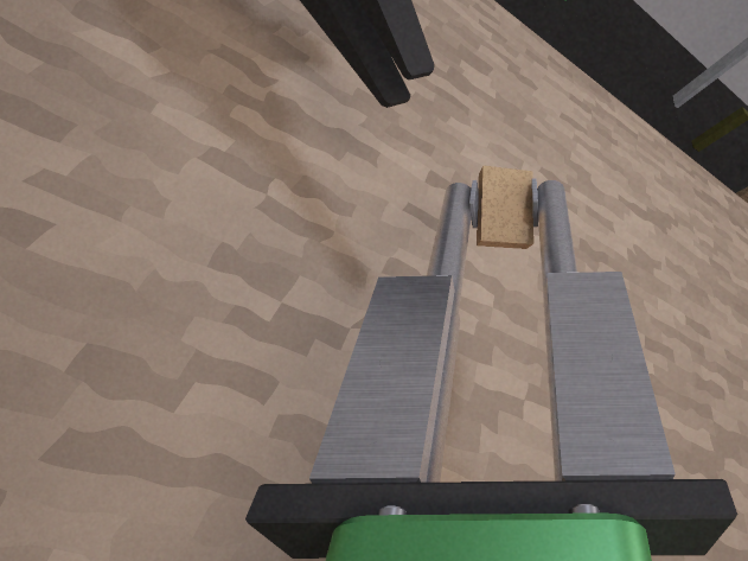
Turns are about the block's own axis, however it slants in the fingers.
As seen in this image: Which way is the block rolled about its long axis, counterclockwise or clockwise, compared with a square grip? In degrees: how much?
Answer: 18 deg clockwise
